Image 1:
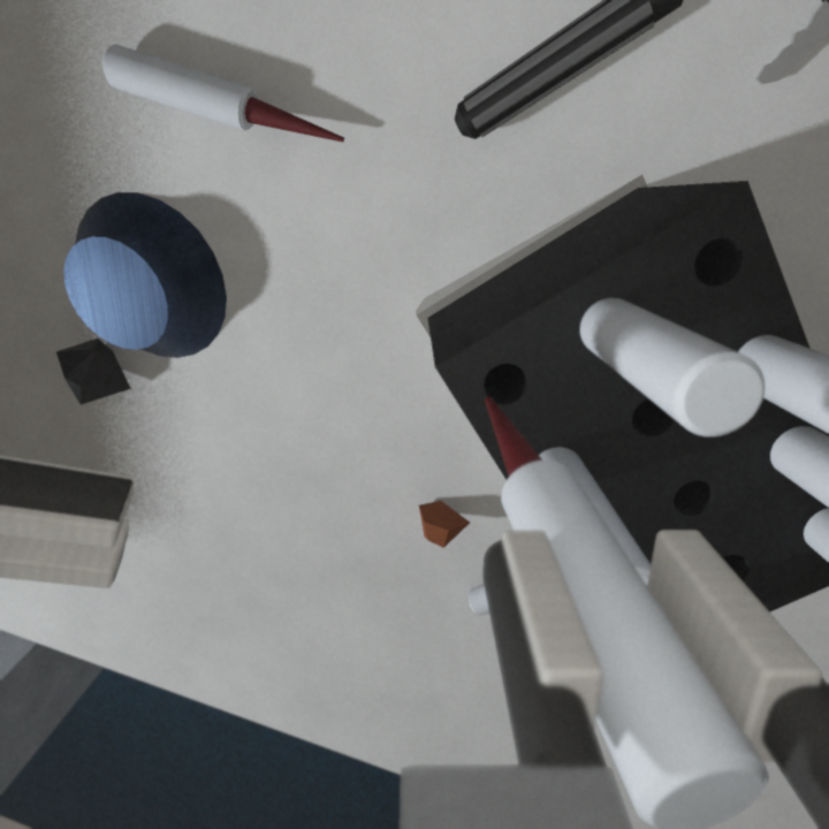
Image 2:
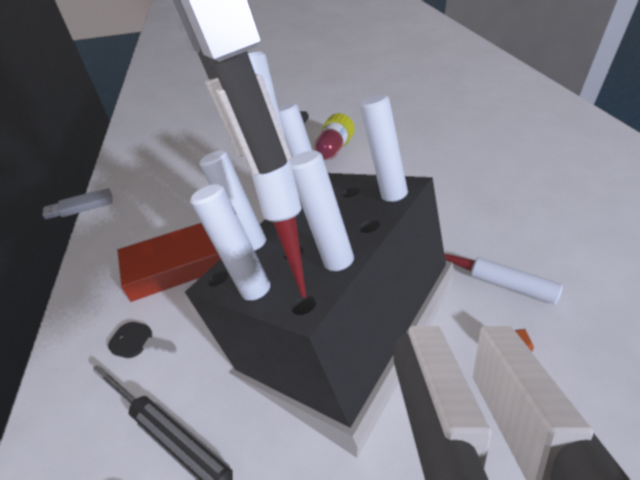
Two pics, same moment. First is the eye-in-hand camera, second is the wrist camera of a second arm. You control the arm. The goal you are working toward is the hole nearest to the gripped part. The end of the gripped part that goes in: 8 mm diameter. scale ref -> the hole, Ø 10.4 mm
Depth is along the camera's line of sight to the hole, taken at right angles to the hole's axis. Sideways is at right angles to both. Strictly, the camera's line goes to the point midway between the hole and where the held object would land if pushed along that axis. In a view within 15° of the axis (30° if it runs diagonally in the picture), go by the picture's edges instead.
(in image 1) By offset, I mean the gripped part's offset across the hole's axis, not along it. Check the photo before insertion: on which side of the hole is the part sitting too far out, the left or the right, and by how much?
The left, 5.0 mm
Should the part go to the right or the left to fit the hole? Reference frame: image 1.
It should go to the right.
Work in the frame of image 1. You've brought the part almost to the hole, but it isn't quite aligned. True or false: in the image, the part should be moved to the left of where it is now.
False
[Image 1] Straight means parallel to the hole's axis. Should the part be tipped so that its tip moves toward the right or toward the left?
Its tip should move toward the right.
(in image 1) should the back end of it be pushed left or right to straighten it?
left
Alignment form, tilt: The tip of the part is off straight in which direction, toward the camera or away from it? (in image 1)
The tip is off straight by 11° toward the camera.
